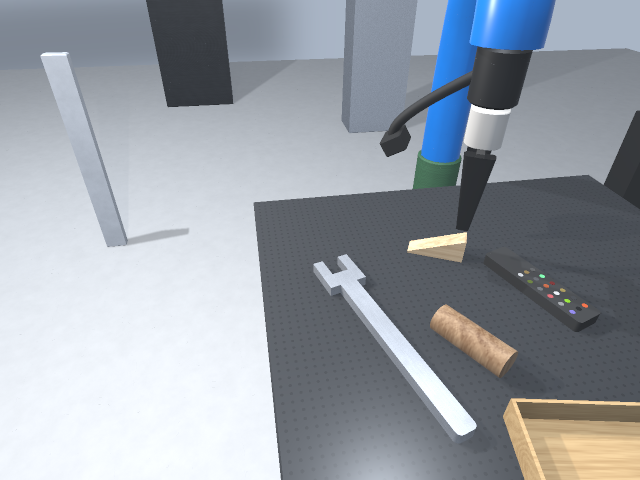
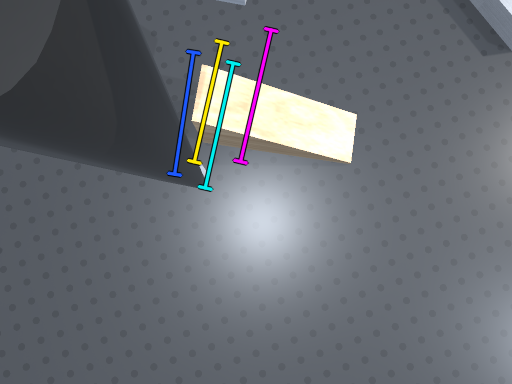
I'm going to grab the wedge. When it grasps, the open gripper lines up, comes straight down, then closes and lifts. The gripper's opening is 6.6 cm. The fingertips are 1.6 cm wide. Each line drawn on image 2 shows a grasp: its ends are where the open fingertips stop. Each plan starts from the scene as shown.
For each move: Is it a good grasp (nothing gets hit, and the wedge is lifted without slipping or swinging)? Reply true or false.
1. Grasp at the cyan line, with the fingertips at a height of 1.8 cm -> true
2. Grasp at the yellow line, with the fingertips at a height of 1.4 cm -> true
